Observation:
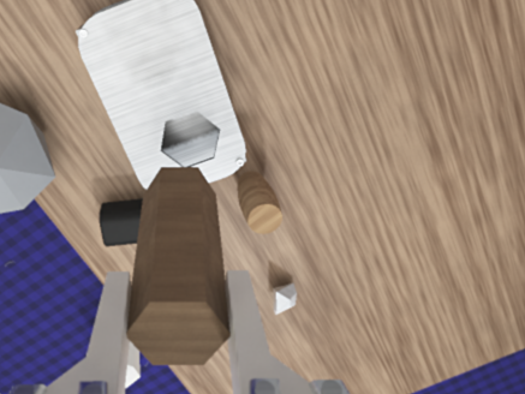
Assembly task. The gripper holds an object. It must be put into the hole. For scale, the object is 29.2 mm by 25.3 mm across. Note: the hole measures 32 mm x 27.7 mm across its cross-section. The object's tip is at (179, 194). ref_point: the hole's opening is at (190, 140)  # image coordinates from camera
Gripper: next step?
Swing the object's tail end 3 degrees to the right and 5 degrees nearer to the camera, pivoting on its tip. Twist it 20 degrees anticlockwise, as seen from its tail end. Move the object 8 mm to the right and 2 mm nearer to the camera. Then push it straight in.
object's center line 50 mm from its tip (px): (178, 285)
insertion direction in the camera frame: [-0.06, -0.41, 0.91]
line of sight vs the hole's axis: 22 degrees
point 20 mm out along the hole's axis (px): (192, 156)
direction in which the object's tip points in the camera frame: [-0.01, -0.49, 0.87]
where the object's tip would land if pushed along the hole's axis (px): (175, 146)
